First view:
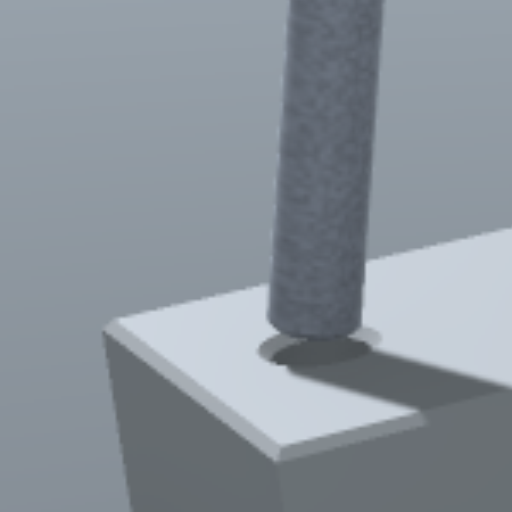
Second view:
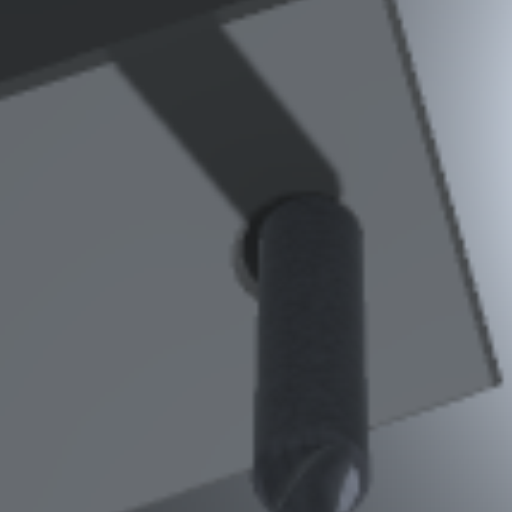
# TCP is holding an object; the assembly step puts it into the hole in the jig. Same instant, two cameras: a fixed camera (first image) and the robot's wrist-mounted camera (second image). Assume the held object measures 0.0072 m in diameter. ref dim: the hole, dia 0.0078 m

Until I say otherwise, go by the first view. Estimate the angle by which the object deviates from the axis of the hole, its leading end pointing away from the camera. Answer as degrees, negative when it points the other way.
-1
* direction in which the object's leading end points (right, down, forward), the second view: [0.00, -0.47, 0.88]
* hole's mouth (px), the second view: [298, 250]
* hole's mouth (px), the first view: [320, 344]
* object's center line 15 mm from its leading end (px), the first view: [326, 144]
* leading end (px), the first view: [313, 329]
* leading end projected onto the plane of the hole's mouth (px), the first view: [317, 355]
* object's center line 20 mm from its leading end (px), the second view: [311, 390]
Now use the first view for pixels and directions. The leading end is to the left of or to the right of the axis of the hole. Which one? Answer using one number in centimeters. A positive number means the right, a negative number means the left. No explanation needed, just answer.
-0.03
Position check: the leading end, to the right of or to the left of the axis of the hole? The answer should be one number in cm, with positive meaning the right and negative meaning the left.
-0.03
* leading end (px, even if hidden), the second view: [311, 236]
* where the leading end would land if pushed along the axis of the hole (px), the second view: [305, 222]
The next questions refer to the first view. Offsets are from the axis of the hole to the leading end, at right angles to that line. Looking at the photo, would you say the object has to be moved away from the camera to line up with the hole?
Yes
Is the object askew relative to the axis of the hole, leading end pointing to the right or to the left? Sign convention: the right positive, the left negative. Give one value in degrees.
-11
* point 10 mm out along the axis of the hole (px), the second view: [326, 321]
